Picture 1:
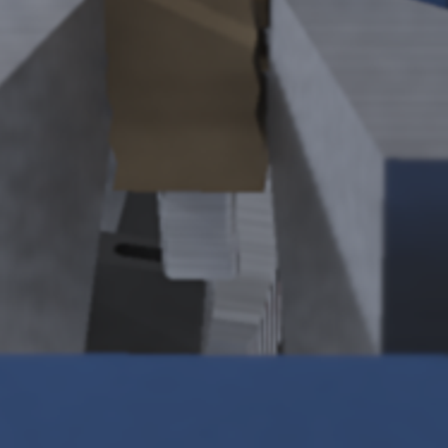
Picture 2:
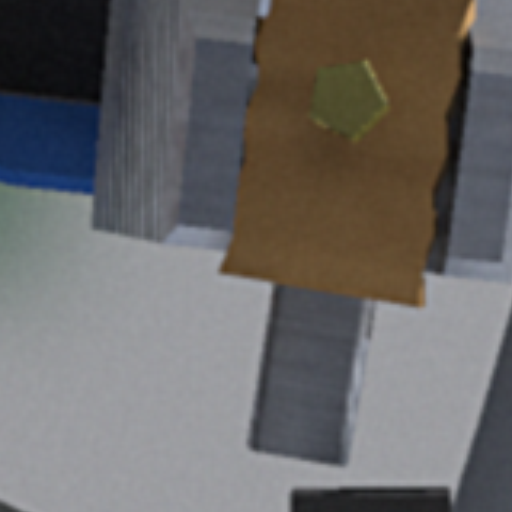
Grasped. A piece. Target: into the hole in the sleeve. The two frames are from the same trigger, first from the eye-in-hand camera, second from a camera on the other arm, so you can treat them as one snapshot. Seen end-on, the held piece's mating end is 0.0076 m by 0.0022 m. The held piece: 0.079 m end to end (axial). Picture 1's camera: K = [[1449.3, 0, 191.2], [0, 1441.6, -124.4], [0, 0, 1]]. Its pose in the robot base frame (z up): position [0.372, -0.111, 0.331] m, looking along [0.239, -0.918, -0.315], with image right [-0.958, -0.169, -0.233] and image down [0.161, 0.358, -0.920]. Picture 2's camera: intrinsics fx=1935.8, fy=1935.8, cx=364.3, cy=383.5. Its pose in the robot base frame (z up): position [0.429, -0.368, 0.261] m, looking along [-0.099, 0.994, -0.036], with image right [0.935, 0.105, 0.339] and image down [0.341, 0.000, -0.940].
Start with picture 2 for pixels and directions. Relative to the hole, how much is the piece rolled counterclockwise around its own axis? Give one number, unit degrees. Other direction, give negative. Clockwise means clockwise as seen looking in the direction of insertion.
-3.3

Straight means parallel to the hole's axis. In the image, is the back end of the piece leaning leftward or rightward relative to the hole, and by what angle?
Rightward, 10.3°

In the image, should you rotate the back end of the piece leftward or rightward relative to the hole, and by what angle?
Leftward, 10.3°
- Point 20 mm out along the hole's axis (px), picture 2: [367, 203]

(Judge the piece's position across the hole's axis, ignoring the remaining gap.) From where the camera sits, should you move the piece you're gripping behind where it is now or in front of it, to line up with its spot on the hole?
In front

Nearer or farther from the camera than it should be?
farther
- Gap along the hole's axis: 1.9 mm
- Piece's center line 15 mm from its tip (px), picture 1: [193, 138]
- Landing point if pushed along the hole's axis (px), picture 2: [297, 484]
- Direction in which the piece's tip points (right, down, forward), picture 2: [-0.17, 0.98, 0.06]
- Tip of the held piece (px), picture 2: [296, 457]
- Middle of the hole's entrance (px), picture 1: [151, 253]
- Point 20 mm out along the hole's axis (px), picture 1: [174, 81]
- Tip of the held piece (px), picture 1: [202, 273]

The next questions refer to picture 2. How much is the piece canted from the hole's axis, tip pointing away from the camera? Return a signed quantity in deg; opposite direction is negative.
0.6

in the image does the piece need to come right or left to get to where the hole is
right
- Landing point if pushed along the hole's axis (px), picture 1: [199, 289]
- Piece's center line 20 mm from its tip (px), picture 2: [343, 183]
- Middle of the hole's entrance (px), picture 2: [370, 491]

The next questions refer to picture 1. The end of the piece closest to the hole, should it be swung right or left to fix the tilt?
It should be swung left.

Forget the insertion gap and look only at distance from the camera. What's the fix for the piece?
Move it away from the camera.

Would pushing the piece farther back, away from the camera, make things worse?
No
